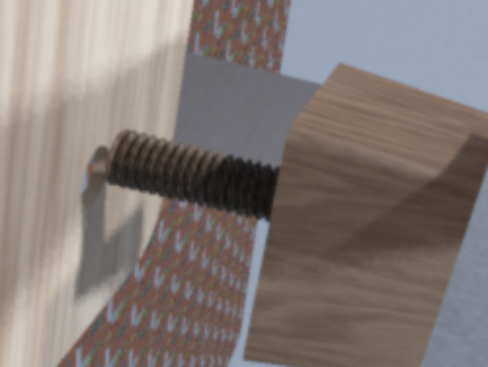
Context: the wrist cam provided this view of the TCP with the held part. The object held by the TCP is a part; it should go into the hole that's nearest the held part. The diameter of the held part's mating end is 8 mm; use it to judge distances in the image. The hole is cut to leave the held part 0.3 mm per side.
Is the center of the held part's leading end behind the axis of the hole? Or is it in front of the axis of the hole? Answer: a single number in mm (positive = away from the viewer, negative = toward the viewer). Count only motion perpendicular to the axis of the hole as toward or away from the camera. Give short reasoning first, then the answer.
Tip at x=117, y=156, hole at x=95, y=176
Gap along the axis ≈ 2.9 mm
Pushed straight in, it lands at x=95, y=151
Its miss has a component of 7.2 px toward the viewer
Scale that way ≈ 2.57 px/mm
Offset = 7.2 / 2.57 = 2.8 mm
Answer: -2.8
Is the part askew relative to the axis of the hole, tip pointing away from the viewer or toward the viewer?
away
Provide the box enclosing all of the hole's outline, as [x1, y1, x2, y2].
[80, 145, 108, 207]
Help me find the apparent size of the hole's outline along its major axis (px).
65 px
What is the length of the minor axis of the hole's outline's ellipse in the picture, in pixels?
22 px
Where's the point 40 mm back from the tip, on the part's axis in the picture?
x=412, y=228
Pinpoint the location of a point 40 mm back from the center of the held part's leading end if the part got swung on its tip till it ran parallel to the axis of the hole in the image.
x=414, y=222
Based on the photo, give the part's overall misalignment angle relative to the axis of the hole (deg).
2°
